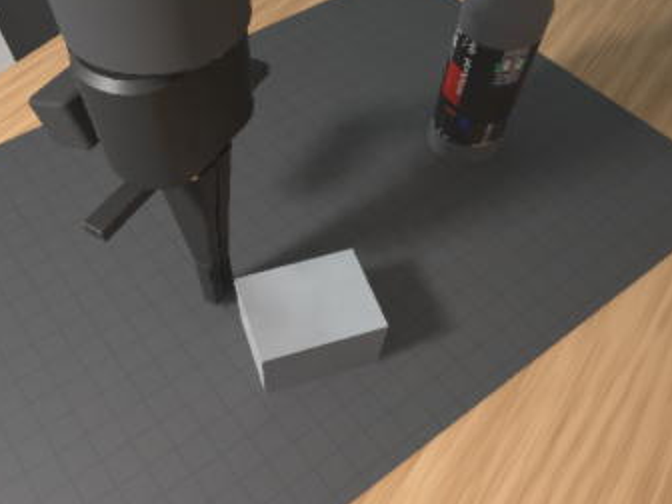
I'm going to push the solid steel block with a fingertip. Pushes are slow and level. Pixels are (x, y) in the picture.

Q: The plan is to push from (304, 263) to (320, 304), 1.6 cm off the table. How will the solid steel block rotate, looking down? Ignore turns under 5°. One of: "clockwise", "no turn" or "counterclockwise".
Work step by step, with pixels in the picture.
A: In the picture, it goes mostly down.
The center of mass is at (308, 322). Projected to the push's height, it's at (308, 327).
The push's line passes right of the center of mass.
Pushing down, right of the center of mass, turns it clockwise.
Answer: clockwise
